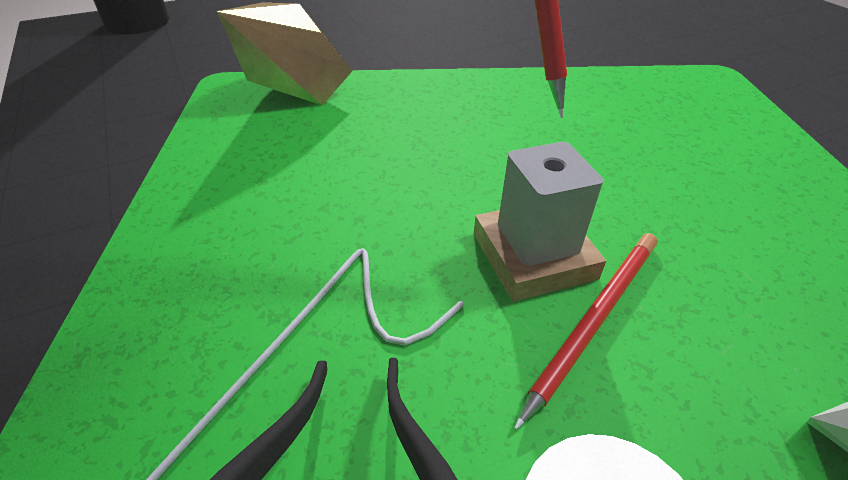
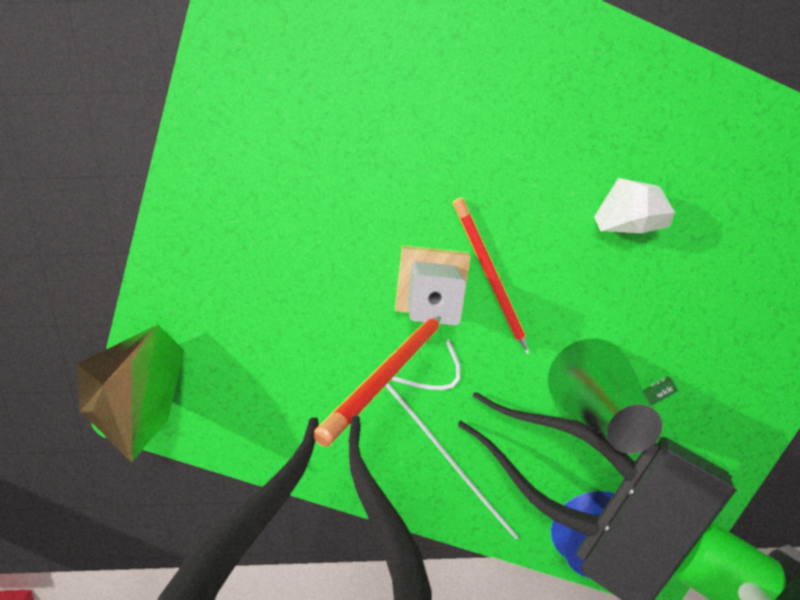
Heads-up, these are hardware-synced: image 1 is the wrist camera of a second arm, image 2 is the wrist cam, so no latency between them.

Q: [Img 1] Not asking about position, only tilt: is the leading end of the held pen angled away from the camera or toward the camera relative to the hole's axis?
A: toward
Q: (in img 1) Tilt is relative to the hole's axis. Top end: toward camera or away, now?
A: away
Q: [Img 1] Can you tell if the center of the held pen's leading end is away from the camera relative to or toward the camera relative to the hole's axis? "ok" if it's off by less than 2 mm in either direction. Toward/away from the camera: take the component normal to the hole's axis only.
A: toward
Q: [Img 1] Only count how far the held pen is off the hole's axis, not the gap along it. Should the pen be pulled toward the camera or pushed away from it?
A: pushed
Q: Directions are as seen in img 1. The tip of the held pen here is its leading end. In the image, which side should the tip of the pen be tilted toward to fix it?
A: Left
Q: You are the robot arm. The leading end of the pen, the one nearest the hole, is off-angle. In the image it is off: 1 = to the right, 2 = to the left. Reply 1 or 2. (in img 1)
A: 1
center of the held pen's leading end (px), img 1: [561, 118]
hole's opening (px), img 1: [554, 164]
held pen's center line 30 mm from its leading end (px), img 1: [551, 40]
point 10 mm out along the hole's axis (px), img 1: [558, 145]
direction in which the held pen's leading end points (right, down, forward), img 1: [0.23, 0.90, 0.37]
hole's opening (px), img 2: [435, 298]
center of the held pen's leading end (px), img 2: [441, 315]
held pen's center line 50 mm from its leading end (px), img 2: [409, 348]
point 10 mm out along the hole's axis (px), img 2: [436, 303]
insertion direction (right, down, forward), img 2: [-0.02, -0.28, 0.96]
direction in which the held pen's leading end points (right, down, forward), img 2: [0.41, -0.33, 0.85]
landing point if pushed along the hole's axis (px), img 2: [438, 303]
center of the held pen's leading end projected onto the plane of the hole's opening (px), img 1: [550, 168]
